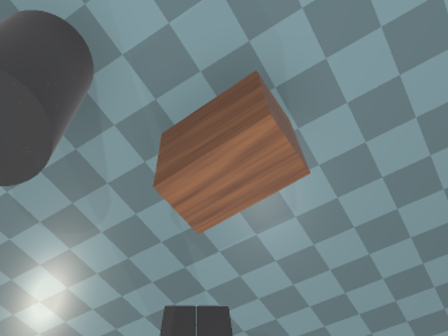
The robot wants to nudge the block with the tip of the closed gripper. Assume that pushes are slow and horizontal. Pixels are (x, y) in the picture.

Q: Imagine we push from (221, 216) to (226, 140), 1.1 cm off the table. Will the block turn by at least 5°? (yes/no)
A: yes
